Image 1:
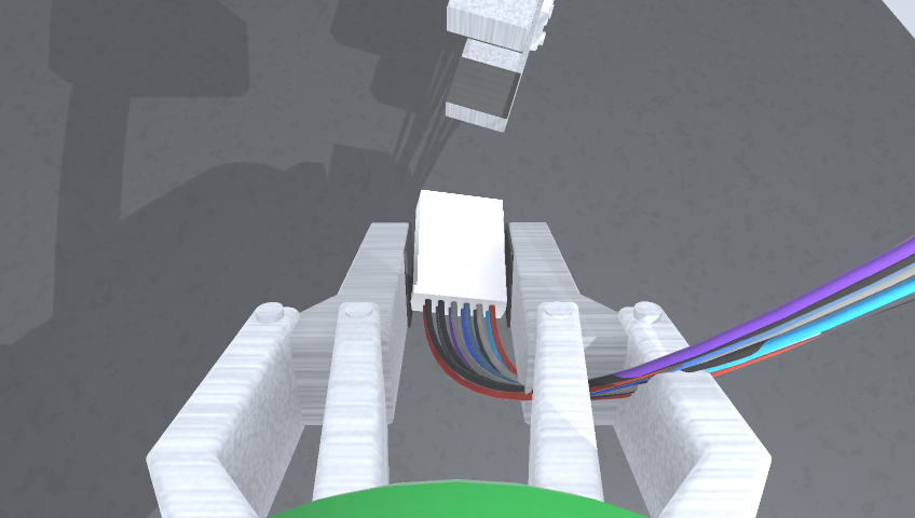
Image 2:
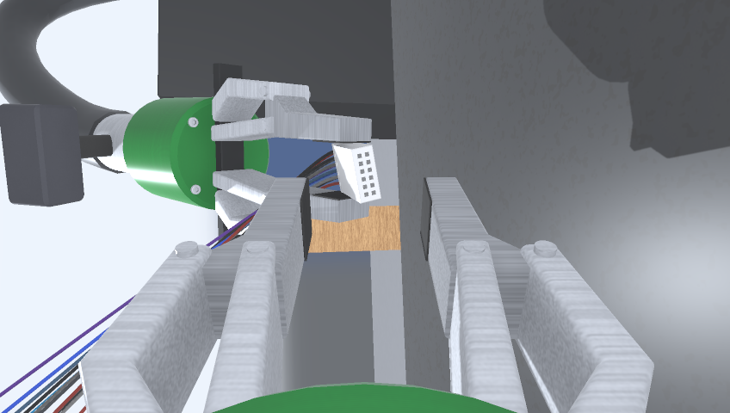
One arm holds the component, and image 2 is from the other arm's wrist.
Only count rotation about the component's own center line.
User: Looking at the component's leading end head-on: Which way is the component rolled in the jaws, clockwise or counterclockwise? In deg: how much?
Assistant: 12° counterclockwise
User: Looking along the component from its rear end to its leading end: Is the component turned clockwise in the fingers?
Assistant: yes
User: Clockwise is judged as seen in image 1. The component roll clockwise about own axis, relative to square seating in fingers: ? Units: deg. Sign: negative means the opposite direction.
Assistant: 12
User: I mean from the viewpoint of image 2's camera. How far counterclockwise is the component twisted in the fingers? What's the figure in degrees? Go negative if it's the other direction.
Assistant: 12
